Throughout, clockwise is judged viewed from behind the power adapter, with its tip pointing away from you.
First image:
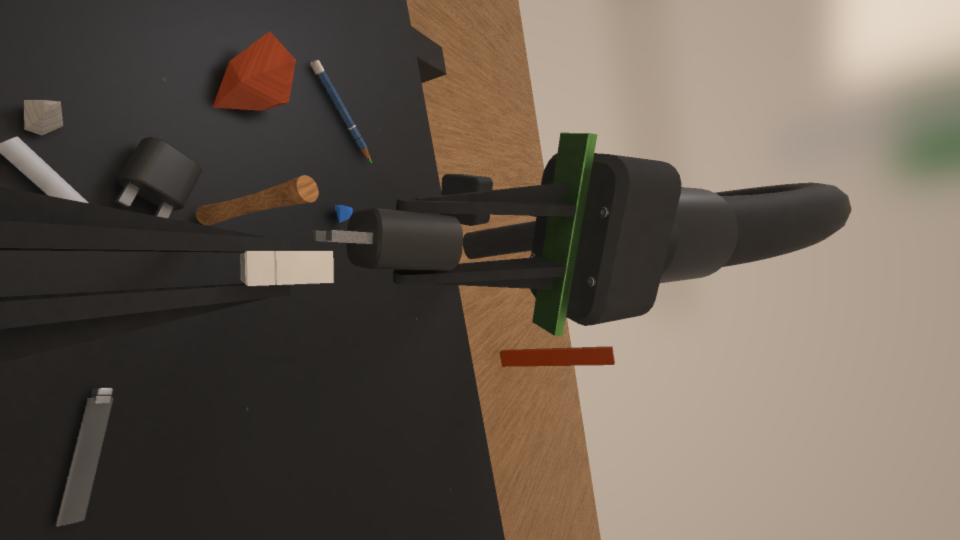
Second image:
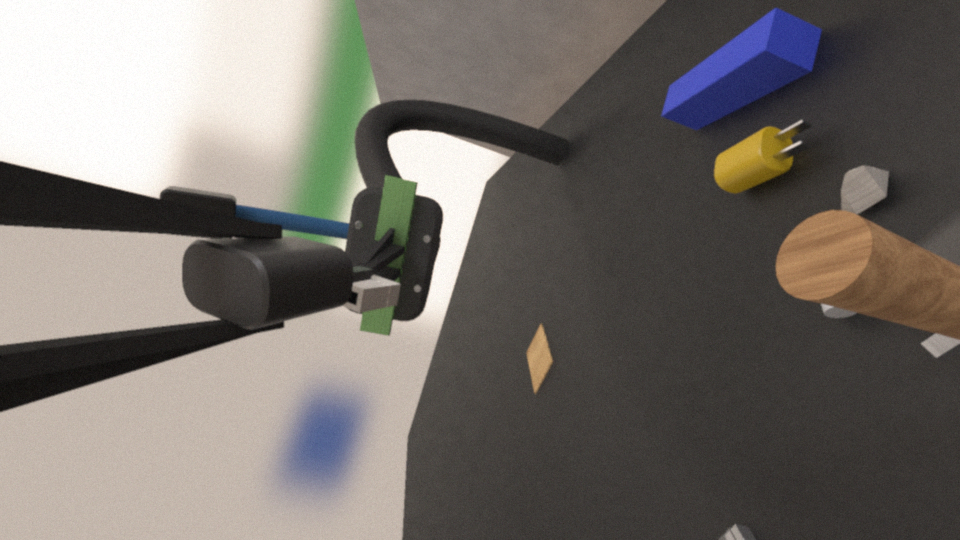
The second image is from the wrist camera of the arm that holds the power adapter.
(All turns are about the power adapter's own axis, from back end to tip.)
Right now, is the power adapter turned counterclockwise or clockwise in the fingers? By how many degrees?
clockwise, 12°

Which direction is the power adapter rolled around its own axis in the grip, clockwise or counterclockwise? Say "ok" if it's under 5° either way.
clockwise

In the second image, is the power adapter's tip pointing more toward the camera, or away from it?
away
